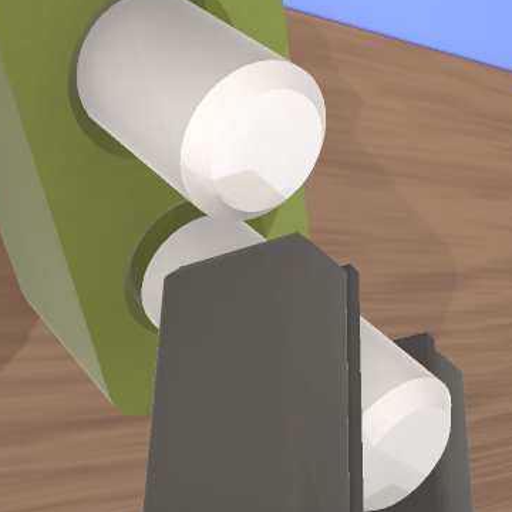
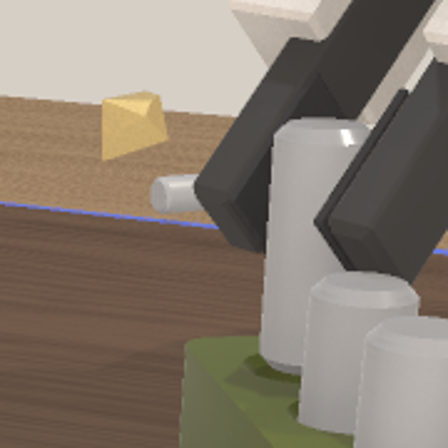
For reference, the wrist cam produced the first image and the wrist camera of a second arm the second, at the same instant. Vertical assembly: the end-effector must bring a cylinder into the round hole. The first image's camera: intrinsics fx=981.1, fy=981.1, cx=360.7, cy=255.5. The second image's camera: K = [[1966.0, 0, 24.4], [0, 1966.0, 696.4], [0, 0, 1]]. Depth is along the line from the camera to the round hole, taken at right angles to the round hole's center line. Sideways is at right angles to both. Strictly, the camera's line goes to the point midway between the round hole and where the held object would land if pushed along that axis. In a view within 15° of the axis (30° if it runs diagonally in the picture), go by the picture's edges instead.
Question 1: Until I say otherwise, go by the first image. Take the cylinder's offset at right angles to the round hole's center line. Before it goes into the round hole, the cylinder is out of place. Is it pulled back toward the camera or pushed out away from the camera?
Pulled back
